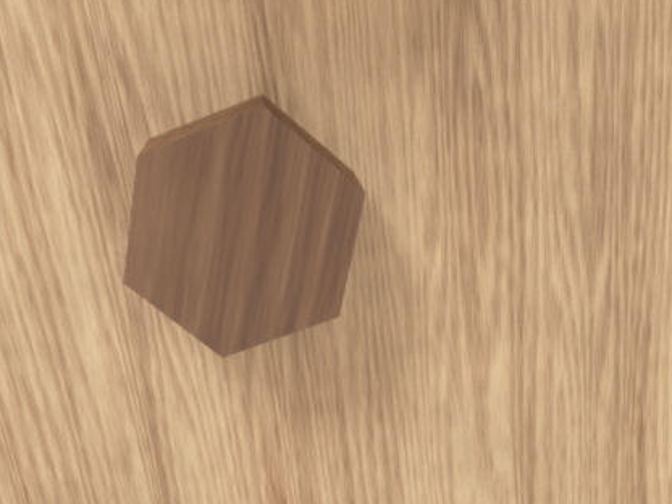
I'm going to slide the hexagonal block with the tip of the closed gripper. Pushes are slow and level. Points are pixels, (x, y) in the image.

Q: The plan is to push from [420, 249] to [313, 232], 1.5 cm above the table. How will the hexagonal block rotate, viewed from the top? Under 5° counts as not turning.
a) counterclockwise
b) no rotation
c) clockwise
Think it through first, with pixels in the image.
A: In the image, it goes mostly left.
The center of mass is at [242, 225].
The push's line passes through the center of mass.
Pushing left, through the center of mass, slides it with almost no turn.
Answer: b
